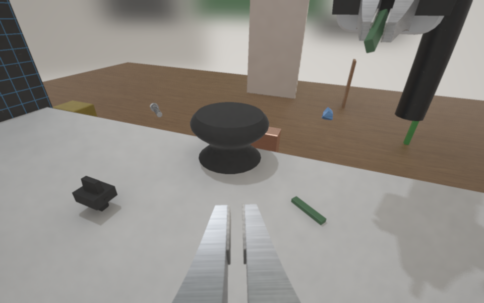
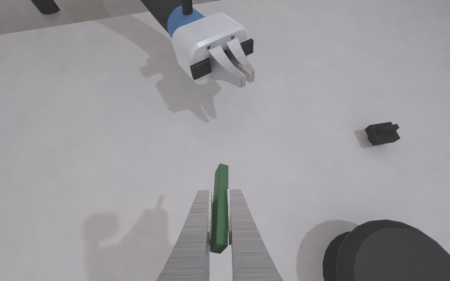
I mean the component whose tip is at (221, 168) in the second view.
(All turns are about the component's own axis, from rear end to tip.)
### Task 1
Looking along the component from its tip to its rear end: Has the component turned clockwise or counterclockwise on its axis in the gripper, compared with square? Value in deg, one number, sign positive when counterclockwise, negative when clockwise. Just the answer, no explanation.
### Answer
22
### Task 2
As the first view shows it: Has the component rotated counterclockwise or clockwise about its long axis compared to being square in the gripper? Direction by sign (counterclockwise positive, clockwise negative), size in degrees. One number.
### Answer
22
